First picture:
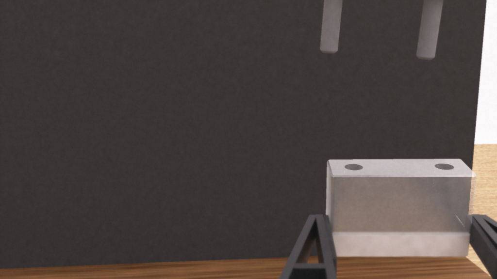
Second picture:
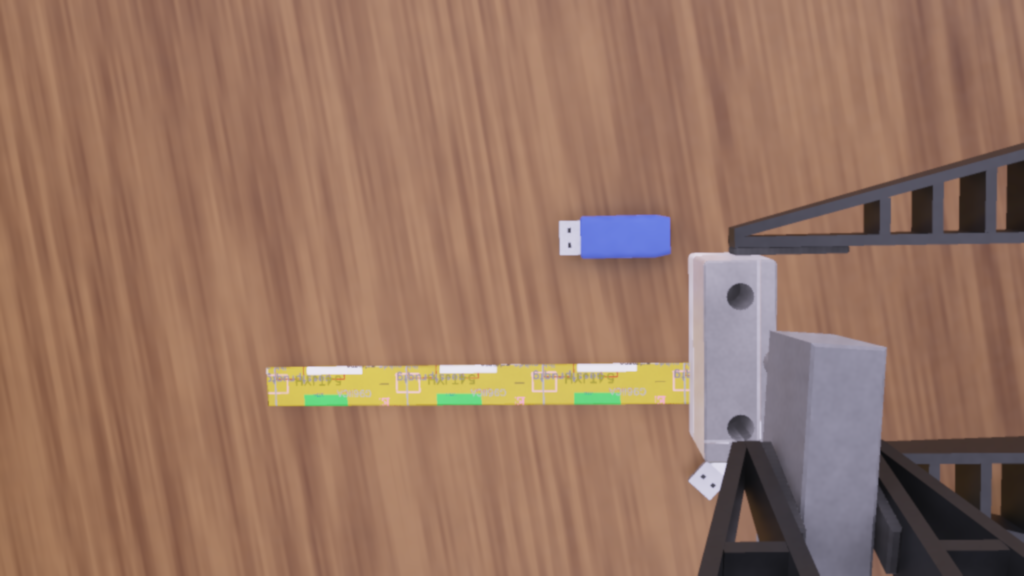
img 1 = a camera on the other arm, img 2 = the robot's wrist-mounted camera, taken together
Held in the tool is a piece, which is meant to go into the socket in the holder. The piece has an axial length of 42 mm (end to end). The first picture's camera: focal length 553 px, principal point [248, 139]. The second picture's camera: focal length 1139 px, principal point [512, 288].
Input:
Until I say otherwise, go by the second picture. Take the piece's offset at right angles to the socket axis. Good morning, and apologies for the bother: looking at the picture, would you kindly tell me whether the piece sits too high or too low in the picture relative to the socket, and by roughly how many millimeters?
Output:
Too low, by 7.4 mm
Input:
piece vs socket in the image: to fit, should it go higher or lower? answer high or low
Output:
high
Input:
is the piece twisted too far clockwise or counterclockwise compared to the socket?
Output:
clockwise
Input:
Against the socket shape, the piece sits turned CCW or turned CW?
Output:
CW
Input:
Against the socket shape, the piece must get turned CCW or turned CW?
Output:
CCW
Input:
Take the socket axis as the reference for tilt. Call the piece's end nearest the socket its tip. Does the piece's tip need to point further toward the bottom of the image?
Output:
No
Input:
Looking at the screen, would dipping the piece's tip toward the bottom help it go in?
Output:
No
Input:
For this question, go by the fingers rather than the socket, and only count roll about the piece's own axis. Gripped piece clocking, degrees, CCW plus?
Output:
-4°
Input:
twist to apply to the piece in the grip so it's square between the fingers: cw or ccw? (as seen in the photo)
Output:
ccw
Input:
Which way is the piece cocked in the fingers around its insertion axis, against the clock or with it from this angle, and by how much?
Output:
With the clock, 4°
